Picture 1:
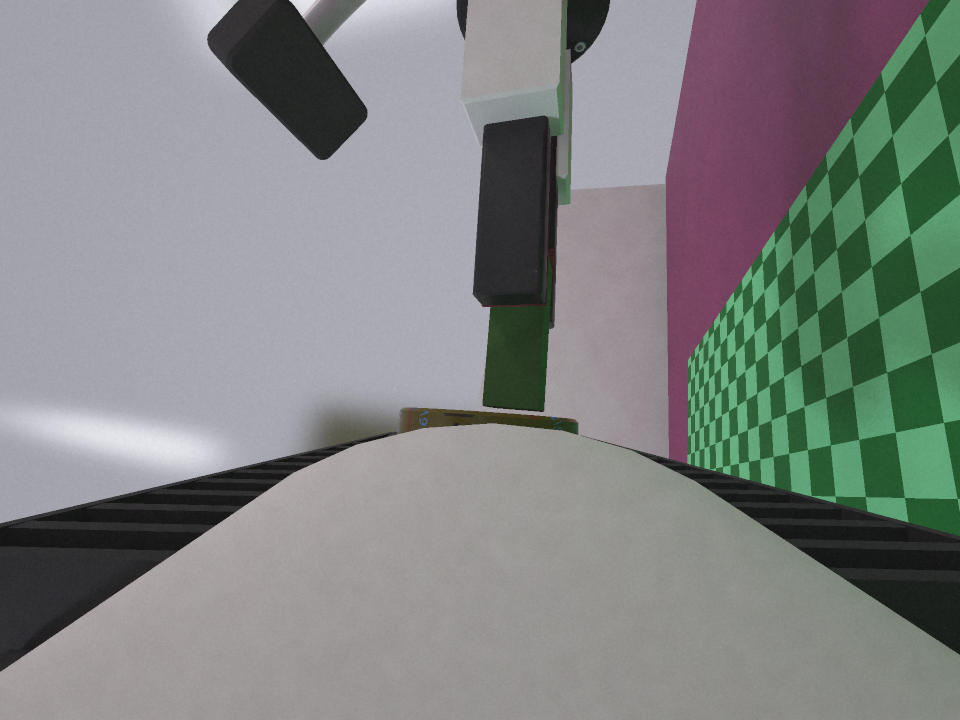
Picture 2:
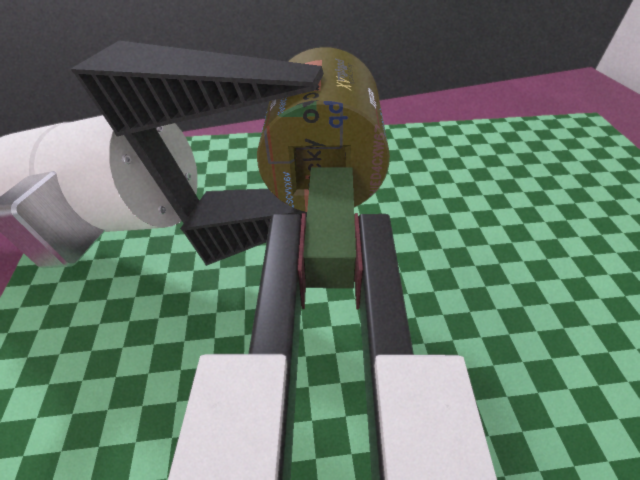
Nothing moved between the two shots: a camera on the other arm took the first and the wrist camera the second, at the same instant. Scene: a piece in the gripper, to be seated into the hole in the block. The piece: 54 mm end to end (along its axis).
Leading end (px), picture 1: [514, 409]
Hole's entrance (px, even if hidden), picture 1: [497, 414]
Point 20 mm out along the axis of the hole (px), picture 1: [500, 356]
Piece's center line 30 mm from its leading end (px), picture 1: [520, 325]
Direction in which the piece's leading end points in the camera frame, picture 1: [-0.09, 0.98, -0.15]
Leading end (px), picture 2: [331, 183]
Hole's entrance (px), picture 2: [320, 171]
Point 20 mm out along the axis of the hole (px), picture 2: [319, 199]
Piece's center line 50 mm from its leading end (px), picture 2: [329, 266]
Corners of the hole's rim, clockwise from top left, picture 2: [292, 149], [346, 149], [345, 191], [296, 192]
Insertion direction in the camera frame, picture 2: [0.02, -0.71, 0.71]
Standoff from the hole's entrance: 2 mm
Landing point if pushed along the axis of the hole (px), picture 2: [331, 180]
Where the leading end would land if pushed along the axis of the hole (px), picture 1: [514, 415]
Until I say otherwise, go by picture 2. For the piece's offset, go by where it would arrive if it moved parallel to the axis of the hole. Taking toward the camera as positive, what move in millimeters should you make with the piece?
5 mm
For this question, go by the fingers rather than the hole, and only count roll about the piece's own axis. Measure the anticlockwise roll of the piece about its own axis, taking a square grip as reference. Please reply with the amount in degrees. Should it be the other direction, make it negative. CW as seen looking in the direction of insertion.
0
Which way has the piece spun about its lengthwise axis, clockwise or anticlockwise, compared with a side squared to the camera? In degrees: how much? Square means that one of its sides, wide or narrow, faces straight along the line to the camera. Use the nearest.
Anticlockwise, 1°
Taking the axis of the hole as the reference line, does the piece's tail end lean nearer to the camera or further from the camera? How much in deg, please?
Further, 1°
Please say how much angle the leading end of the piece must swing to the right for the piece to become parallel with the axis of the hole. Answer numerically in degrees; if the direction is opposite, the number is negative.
-1
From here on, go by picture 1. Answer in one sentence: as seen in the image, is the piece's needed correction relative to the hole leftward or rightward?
Its needed correction is leftward.
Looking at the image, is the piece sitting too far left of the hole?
No
